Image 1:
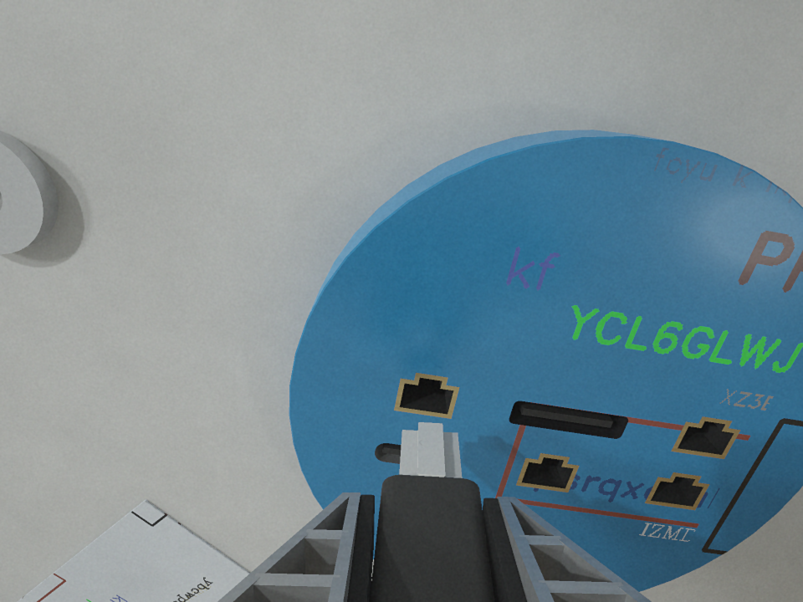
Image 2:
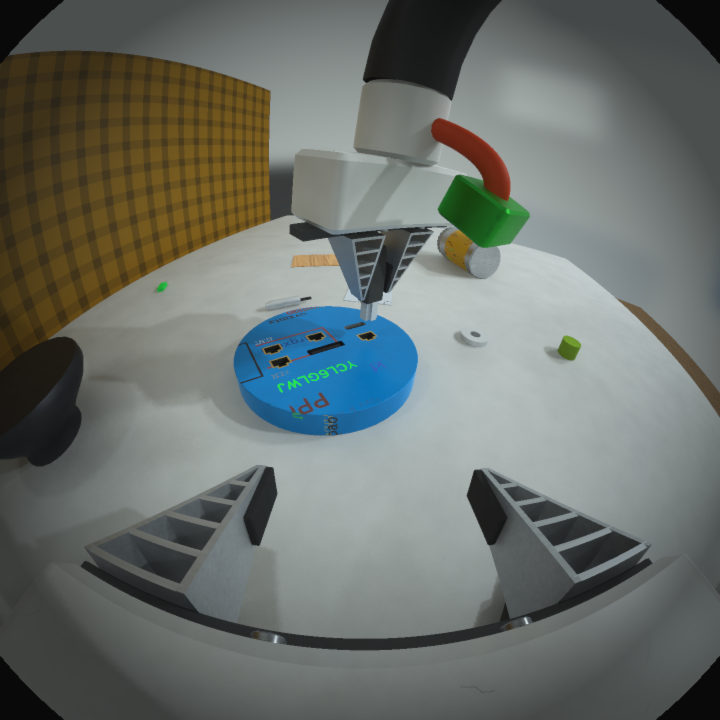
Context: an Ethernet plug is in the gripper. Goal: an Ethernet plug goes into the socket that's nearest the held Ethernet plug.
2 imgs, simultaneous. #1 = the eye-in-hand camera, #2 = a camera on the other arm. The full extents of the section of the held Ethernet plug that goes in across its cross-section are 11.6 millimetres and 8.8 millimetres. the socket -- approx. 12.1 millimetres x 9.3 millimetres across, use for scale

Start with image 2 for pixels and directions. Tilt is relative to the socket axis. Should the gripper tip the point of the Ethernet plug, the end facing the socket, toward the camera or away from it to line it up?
Away from it
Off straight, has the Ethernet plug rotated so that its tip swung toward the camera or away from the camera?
Toward the camera
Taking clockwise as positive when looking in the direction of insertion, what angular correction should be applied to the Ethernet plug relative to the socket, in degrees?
8°
